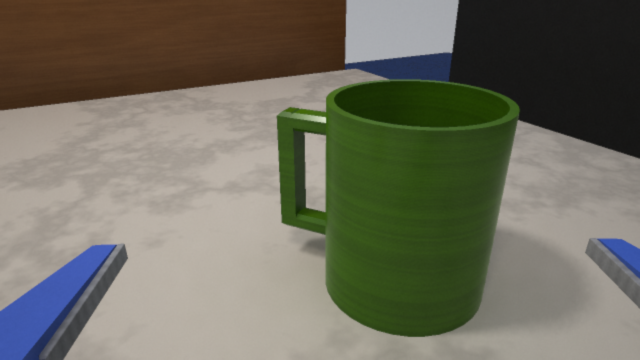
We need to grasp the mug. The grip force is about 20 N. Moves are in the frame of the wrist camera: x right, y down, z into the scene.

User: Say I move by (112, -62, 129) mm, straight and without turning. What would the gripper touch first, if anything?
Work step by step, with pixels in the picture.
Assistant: Path of the gripper's tip: (358, 247) to (552, 90)
Height above the table: 88 mm to 88 mm
After 94 mm, a finger hits the mug at (359, 132).
Answer: The mug

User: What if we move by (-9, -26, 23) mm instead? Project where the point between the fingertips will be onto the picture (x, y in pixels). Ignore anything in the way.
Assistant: (320, 140)

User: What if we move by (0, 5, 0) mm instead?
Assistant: (358, 269)
